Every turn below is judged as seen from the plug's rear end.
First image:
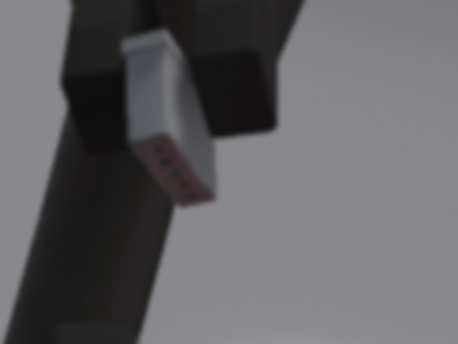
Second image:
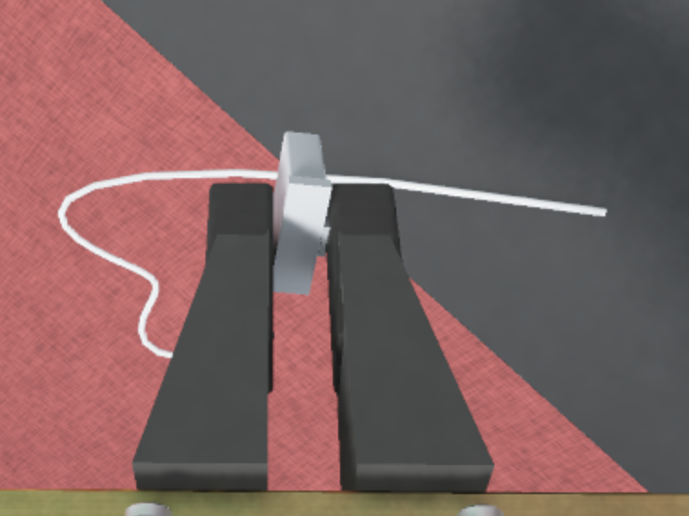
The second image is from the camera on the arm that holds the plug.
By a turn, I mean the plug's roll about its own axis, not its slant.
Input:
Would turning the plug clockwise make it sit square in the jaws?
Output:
no
